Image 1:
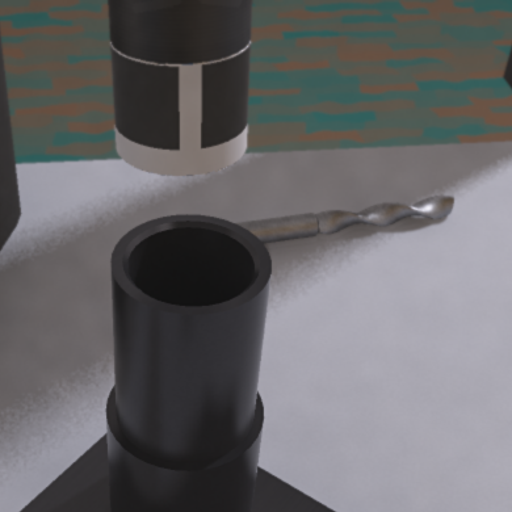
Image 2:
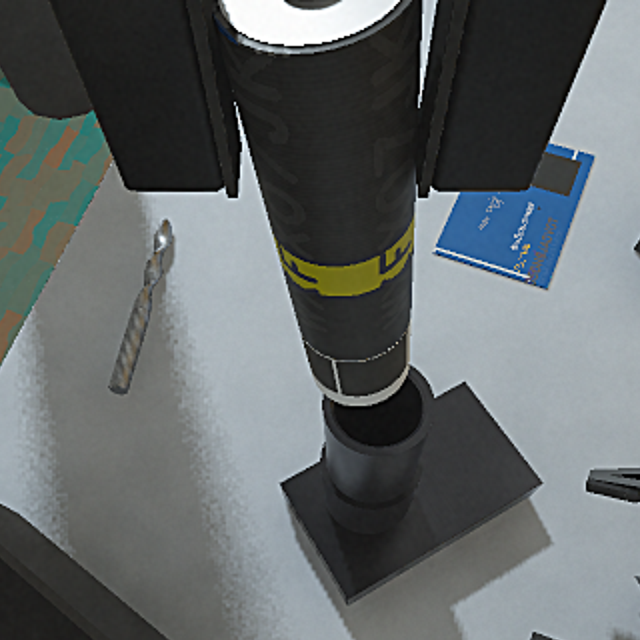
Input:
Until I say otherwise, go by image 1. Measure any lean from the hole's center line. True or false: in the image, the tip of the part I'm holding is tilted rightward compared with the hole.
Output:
True
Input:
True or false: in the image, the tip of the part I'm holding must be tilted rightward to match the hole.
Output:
False
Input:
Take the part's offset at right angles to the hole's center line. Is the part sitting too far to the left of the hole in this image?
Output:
Yes
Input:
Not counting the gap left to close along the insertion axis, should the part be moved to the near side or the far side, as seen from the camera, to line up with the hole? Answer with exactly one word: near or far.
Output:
near
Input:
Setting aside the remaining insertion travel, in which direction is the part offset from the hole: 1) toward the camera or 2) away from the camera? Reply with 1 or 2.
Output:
2
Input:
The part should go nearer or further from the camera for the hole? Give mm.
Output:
Nearer, 5 mm.
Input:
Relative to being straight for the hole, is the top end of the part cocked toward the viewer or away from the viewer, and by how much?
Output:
Away from the viewer, 5°
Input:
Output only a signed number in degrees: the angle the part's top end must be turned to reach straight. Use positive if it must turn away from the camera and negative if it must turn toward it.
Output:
-5
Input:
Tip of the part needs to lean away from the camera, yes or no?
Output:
Yes
